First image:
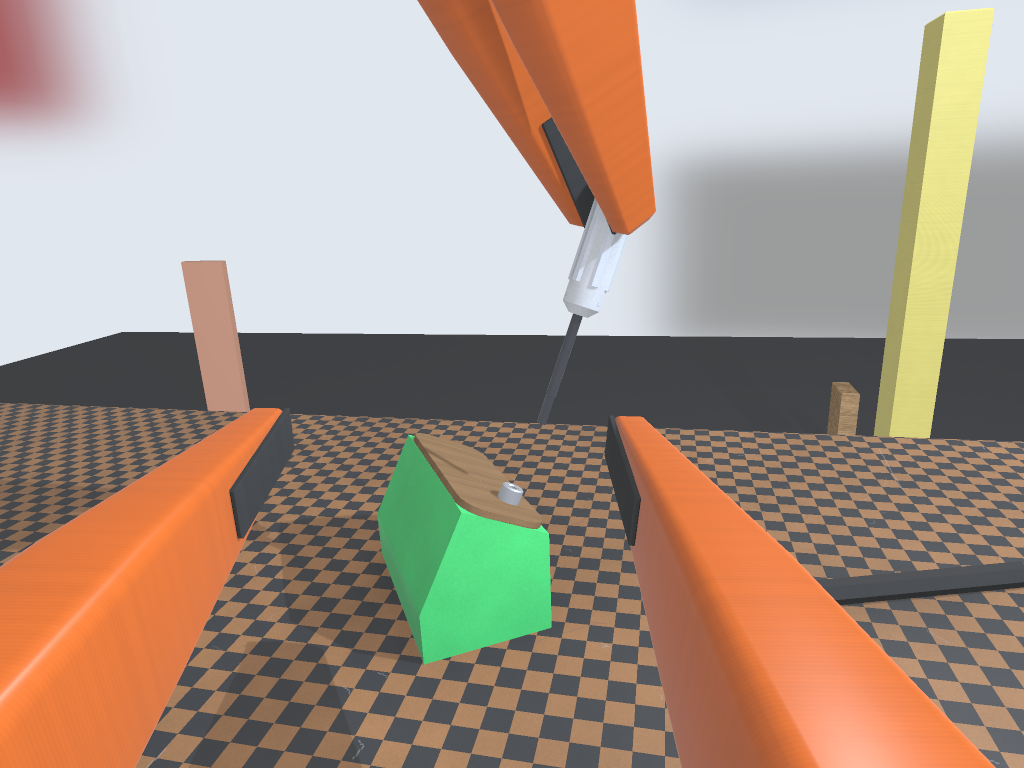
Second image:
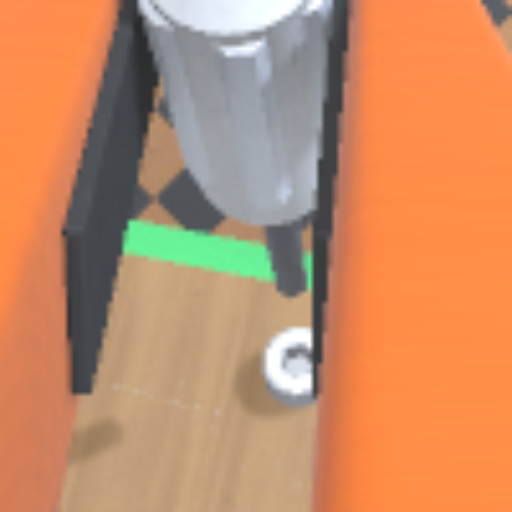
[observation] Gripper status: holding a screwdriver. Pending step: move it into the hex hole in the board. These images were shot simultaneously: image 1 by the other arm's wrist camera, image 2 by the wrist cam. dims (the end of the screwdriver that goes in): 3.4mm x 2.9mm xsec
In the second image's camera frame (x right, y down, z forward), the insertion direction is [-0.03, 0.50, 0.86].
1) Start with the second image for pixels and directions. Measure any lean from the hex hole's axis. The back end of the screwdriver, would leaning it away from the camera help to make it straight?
Yes
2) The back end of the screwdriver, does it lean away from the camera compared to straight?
No
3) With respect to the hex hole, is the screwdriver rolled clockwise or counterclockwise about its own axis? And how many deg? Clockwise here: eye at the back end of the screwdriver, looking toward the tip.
Hard to tell from this view: probably between 9° clockwise and 25° counterclockwise. A closer look or another angle would help.
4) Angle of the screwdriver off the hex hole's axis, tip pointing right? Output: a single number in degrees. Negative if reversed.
1
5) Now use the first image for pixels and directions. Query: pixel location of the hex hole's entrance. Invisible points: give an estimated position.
[513, 486]
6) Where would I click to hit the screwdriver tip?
[541, 423]
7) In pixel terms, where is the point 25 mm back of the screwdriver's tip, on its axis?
[565, 352]
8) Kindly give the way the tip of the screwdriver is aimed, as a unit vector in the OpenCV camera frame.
[-0.31, 0.94, 0.14]
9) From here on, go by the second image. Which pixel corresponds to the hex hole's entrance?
[297, 360]
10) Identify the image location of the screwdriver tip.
[291, 282]
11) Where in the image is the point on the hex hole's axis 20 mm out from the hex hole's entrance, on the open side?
[291, 299]
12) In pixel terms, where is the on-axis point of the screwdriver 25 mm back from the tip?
[278, 209]
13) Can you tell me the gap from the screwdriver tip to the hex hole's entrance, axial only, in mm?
23 mm
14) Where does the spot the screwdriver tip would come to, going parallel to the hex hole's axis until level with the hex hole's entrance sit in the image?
[298, 355]
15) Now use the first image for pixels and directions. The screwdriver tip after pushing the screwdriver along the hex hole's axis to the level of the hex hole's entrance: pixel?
[514, 486]
